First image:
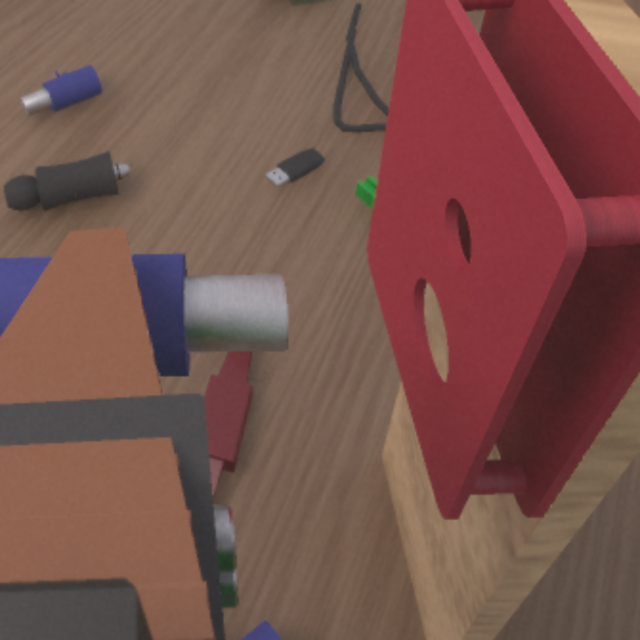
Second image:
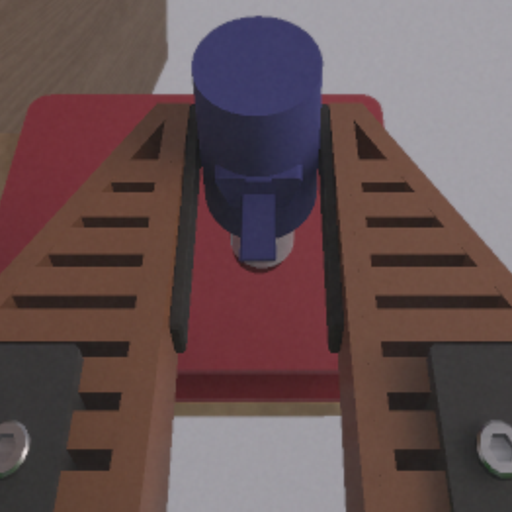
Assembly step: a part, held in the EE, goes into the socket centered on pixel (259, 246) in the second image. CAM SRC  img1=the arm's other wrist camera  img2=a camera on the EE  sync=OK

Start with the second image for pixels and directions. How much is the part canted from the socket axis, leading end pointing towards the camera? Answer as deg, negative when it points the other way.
3
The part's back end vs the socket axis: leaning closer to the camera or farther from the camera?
farther
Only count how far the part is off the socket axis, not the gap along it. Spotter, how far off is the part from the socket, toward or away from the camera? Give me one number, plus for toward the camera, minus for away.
+11.6 mm
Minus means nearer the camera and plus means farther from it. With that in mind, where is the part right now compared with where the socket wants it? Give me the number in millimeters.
-11.6 mm
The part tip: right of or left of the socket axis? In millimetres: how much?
right, 0.5 mm
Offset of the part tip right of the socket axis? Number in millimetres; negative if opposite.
0.5
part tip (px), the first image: (285, 312)
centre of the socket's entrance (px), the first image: (457, 233)
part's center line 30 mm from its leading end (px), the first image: (58, 315)
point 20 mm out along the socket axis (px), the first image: (311, 242)
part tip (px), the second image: (262, 237)
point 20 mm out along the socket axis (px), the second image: (258, 186)
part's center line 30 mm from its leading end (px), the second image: (258, 107)
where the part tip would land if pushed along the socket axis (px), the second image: (264, 312)
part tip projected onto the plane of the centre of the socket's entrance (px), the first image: (488, 301)
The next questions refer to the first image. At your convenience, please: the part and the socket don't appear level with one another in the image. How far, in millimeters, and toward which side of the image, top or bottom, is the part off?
Toward the bottom, 9.0 mm
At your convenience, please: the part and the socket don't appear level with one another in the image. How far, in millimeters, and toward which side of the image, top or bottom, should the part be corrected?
Toward the top, 9.0 mm
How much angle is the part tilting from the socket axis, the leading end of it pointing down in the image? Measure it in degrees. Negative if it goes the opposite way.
2
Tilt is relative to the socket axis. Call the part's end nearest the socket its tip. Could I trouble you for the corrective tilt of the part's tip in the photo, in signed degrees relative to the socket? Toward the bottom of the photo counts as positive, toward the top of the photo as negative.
-2°
